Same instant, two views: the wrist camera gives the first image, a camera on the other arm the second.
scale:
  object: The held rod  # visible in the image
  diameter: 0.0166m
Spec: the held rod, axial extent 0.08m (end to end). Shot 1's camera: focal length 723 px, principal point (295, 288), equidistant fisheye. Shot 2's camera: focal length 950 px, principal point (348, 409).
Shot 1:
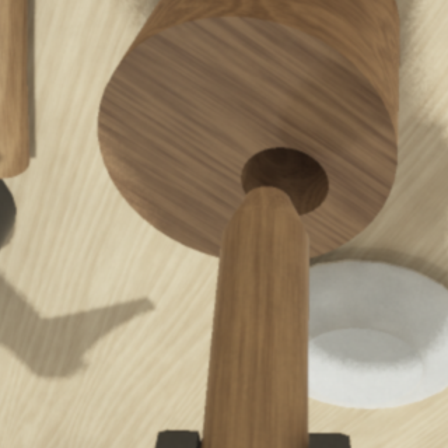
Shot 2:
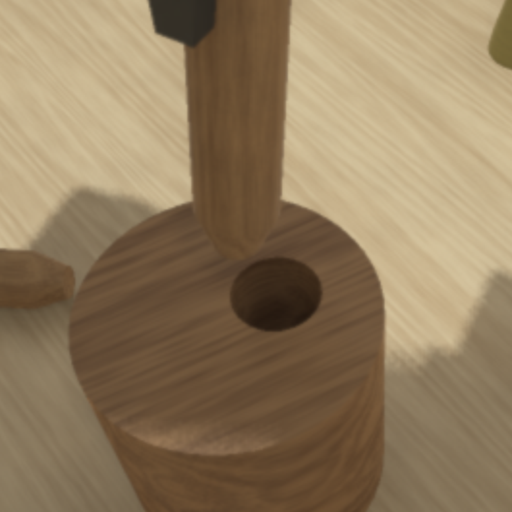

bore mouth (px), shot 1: (284, 183)
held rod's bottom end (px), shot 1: (267, 203)
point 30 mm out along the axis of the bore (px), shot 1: (263, 282)
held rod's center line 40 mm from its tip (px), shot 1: (258, 378)
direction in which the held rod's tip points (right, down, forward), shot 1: [0.01, -0.79, 0.62]
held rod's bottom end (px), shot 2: (236, 242)
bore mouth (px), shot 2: (276, 293)
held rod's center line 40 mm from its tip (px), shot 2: (236, 69)
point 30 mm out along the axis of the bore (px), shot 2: (260, 192)
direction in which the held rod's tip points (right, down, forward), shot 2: [-0.10, 0.56, 0.83]
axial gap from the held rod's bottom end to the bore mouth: 14.7 mm
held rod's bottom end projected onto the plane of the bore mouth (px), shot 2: (246, 288)
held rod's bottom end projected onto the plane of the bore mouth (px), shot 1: (277, 159)

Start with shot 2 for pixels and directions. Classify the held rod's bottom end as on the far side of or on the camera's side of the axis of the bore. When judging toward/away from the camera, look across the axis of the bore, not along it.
far side

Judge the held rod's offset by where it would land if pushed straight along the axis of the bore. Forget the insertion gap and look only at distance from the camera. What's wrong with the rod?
Too far from the camera.

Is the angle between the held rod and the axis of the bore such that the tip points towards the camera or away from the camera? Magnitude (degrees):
towards, 2°

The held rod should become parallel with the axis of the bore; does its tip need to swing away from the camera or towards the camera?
away

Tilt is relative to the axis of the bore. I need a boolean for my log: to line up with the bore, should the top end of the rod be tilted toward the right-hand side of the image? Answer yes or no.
no

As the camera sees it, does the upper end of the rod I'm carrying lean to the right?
Yes

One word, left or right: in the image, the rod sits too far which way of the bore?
left

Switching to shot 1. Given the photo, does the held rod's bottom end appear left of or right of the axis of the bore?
left

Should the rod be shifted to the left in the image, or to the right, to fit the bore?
It should be shifted to the right.

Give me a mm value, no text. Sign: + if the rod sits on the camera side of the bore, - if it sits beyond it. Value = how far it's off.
6.0

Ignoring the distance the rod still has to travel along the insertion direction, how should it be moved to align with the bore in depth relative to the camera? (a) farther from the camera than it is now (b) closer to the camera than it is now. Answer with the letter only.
a
